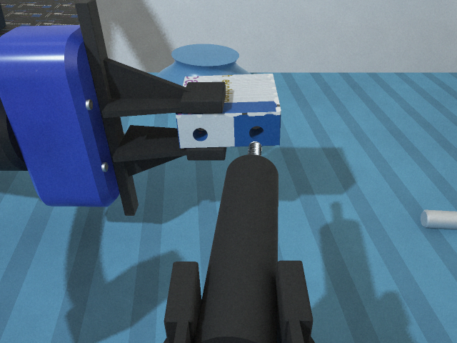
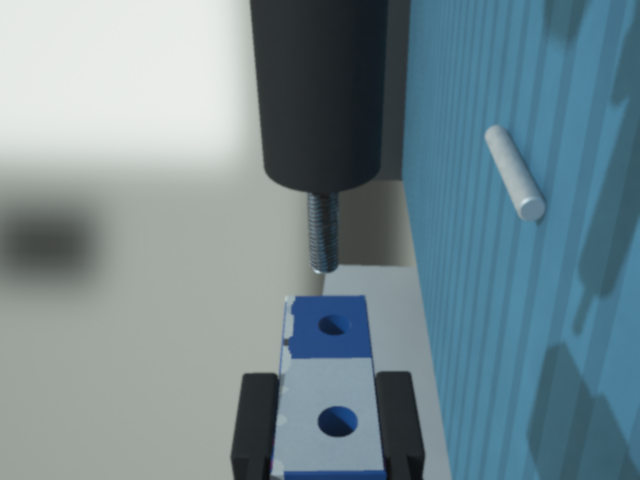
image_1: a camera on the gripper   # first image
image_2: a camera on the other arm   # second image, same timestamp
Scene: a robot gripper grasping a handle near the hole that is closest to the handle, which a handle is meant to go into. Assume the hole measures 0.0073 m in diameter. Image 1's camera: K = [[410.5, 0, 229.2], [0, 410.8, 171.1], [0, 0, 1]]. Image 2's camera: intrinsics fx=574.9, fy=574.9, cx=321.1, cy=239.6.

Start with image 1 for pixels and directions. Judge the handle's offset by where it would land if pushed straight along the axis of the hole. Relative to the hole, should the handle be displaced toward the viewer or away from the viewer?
Away from the viewer
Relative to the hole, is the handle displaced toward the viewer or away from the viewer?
Toward the viewer
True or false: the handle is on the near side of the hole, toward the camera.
True
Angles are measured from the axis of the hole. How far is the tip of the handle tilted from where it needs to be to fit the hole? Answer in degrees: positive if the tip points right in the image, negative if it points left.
+6°
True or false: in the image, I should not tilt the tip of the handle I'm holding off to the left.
False
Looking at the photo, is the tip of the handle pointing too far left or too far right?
It's pointing too far right.
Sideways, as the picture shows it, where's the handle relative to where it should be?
Too far left
